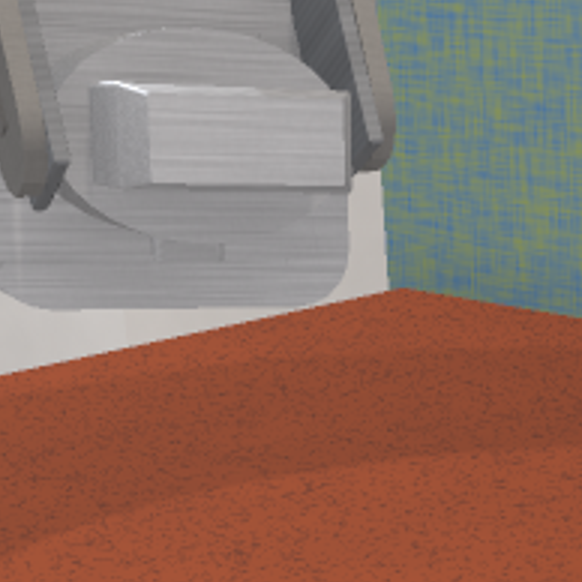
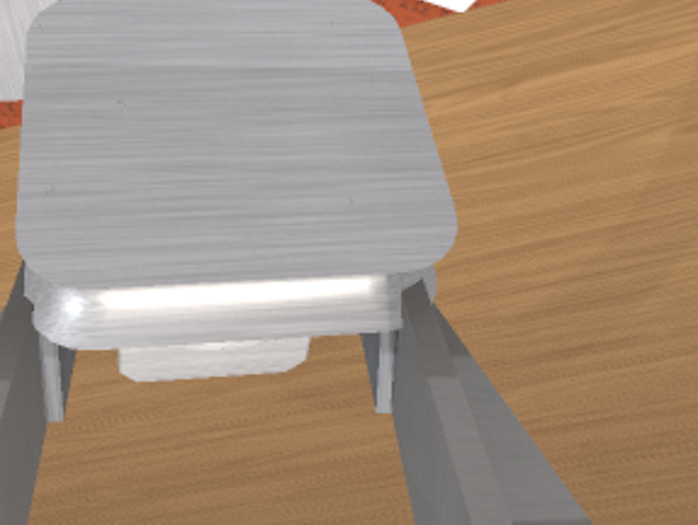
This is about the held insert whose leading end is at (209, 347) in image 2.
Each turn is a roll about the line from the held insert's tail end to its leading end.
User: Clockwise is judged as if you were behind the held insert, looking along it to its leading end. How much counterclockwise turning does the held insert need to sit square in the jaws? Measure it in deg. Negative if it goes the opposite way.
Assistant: -5
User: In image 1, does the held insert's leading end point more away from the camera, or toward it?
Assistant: toward
